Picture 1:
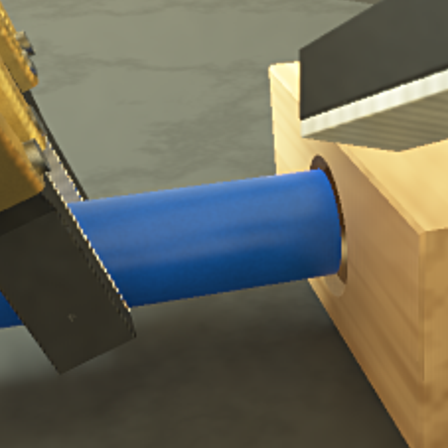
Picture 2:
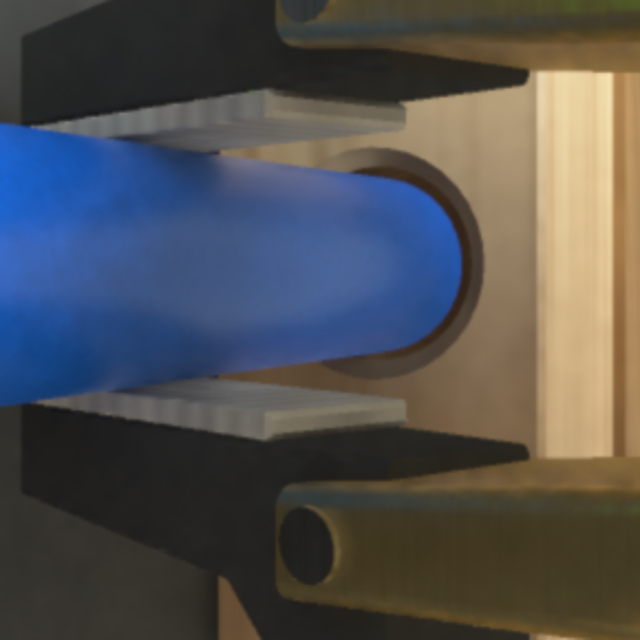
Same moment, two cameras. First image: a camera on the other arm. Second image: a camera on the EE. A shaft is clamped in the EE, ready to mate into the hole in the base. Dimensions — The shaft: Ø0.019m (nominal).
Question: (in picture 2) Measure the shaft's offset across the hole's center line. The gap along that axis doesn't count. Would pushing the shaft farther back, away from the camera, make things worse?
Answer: No
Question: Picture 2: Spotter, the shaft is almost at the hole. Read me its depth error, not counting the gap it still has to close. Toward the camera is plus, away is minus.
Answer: +1.0 mm
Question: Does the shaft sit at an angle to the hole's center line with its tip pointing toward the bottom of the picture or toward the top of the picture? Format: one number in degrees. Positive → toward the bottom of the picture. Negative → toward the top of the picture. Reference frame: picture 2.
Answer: 0.0
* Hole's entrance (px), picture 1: (326, 226)
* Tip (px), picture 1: (326, 222)
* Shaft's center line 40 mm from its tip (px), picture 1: (100, 255)
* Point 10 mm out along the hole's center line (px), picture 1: (273, 234)
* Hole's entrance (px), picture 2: (368, 263)
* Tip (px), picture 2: (376, 264)
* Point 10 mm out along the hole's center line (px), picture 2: (330, 263)
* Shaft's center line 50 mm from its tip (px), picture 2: (123, 264)
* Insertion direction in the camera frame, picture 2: [0.58, 0.00, 0.81]
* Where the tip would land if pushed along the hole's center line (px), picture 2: (377, 264)
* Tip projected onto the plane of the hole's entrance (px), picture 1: (326, 222)
